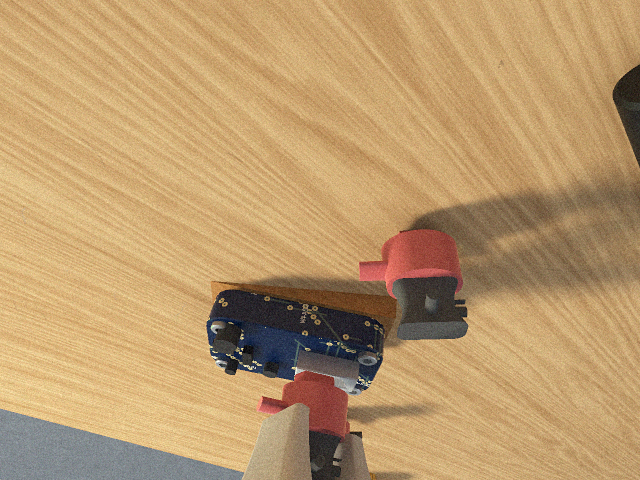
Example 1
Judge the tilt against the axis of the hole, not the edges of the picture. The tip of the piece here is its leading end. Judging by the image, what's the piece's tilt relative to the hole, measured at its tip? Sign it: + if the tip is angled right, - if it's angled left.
-3.9°

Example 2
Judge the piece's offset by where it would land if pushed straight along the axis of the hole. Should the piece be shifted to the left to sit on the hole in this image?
No

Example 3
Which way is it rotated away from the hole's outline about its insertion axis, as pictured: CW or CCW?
CW

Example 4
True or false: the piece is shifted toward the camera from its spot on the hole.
True

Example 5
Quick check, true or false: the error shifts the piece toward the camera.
True
